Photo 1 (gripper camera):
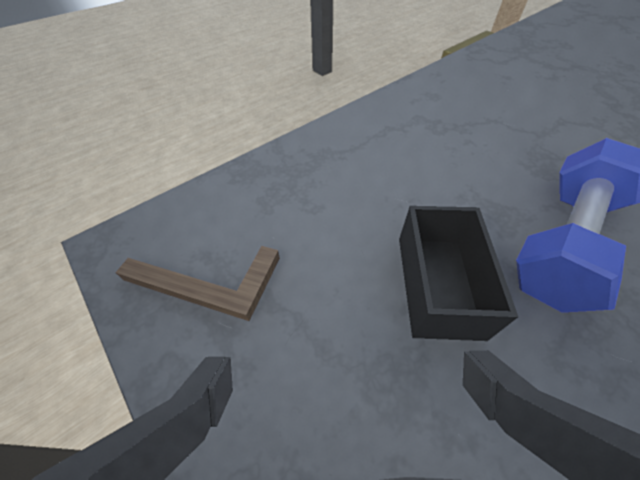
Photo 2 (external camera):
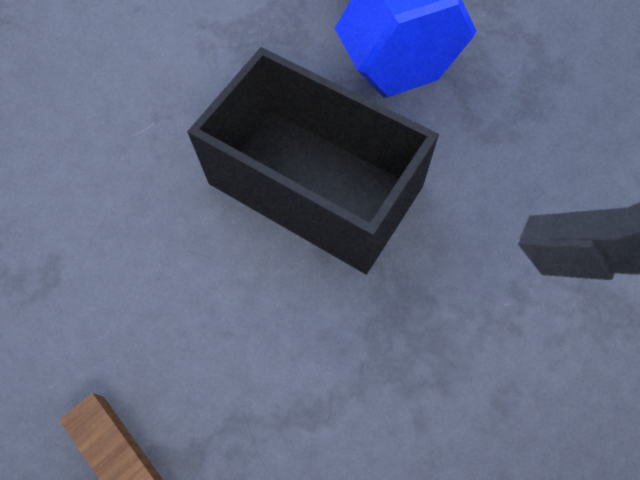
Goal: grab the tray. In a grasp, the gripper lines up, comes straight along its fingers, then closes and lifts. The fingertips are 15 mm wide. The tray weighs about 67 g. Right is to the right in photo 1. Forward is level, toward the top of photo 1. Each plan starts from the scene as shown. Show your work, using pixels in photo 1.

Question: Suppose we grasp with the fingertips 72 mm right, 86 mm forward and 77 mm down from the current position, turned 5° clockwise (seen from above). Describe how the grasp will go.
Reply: Open fingertips: (367, 274) and (491, 281)
Their height above the table: 40 mm
Way in: a finger hits the tray at (512, 301).
Answer: A finger hits the tray on the way in.

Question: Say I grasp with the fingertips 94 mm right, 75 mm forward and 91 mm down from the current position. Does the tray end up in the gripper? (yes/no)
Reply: Open fingertips: (394, 301) and (514, 298)
Their height above the table: 25 mm
Way in: clear.
The fingers overlap it by 34 mm from their tips.
Width at the pads: 61 mm
Once gripped, the pads press on it head-on.
Weight: about 67 g
Center of mass: (445, 273)
The pads can hold that.
Answer: yes
